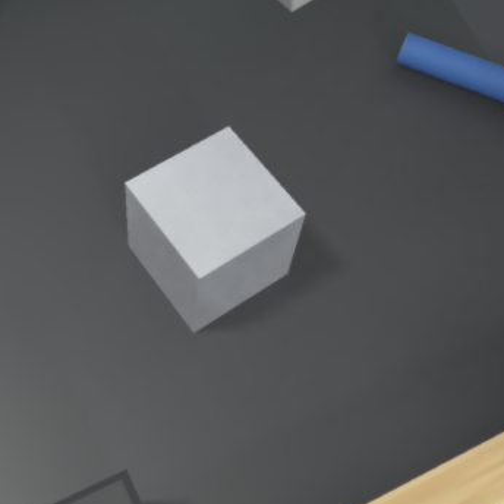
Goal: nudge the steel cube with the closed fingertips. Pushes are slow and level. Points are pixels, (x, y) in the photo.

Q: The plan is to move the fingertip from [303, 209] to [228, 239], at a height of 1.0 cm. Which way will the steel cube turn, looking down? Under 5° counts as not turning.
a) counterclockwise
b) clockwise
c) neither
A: c
